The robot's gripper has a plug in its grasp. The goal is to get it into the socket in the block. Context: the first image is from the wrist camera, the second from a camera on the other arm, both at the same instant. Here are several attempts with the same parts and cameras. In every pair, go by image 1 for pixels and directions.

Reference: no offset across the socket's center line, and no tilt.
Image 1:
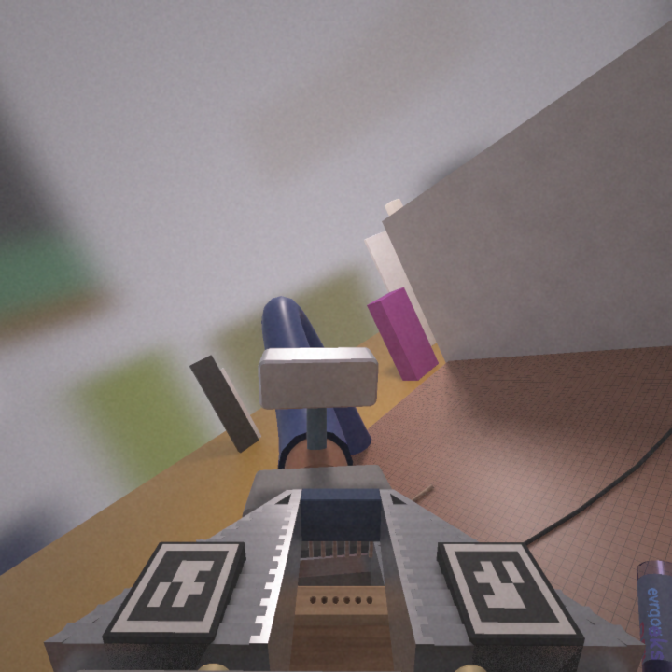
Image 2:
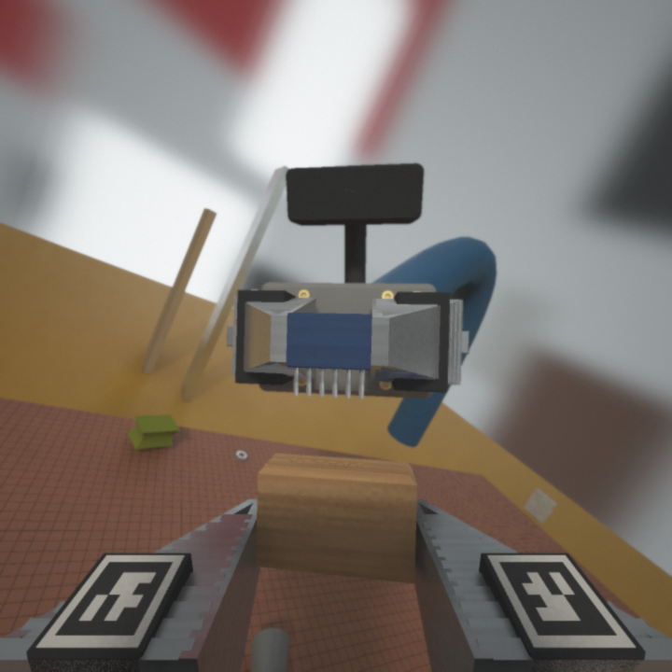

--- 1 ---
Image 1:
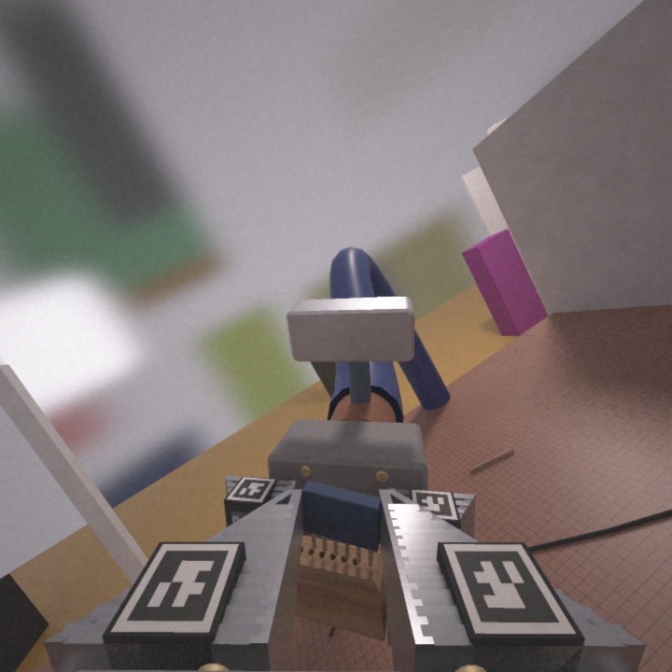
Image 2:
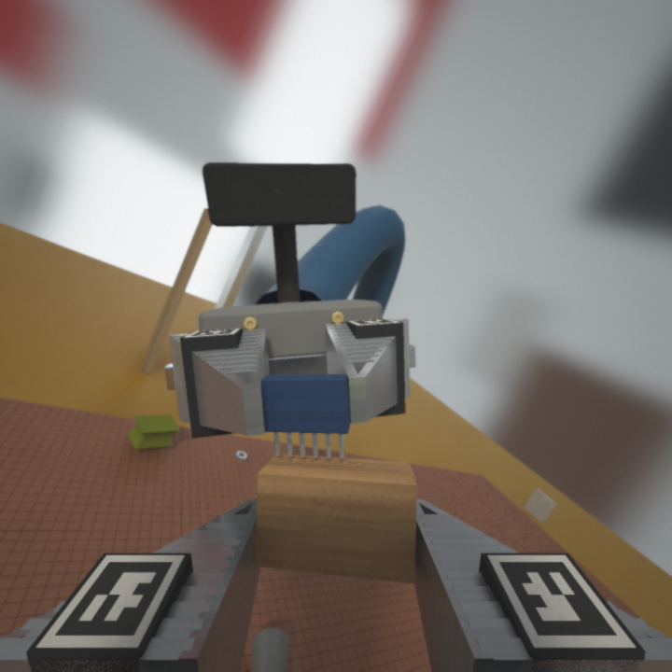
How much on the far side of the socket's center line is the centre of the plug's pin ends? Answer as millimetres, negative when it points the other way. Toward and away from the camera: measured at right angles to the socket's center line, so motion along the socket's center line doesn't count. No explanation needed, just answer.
-2.0
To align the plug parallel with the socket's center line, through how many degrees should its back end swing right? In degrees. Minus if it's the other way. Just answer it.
-7
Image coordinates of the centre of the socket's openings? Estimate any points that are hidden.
(327, 555)
